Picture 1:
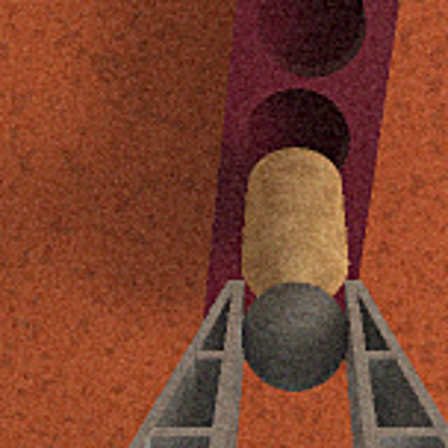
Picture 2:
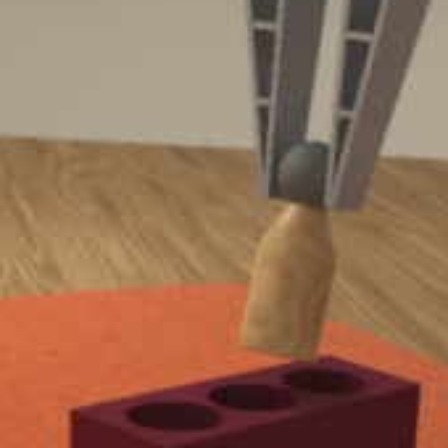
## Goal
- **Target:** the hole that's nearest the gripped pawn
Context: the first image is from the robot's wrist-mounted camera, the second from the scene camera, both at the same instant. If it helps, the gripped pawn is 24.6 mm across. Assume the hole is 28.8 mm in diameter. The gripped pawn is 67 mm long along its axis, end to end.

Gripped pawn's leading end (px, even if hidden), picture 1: [294, 187]
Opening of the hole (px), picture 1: [297, 140]
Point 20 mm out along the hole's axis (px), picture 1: [295, 159]
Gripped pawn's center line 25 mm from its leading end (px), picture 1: [294, 244]
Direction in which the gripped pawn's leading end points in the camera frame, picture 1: [0.00, -0.49, 0.87]
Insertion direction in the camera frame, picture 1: [0.02, -0.23, 0.97]
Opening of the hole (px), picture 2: [254, 397]
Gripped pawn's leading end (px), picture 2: [276, 355]
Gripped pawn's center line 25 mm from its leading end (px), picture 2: [293, 276]
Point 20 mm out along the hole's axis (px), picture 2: [257, 335]
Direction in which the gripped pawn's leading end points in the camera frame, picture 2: [-0.22, 0.97, 0.06]
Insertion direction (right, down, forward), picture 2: [-0.10, 0.94, 0.31]
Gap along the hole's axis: 12 mm
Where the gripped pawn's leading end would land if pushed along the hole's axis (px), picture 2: [274, 391]
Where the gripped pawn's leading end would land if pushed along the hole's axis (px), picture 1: [295, 175]
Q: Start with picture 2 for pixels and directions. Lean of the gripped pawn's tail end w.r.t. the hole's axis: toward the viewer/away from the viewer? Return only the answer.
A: Away
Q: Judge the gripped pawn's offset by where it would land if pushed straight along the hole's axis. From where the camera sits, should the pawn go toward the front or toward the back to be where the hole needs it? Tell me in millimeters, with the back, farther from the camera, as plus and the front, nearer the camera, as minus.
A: -7 mm
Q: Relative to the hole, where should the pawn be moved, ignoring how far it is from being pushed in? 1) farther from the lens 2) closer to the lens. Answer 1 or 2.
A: 2
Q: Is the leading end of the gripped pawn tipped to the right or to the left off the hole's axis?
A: Left
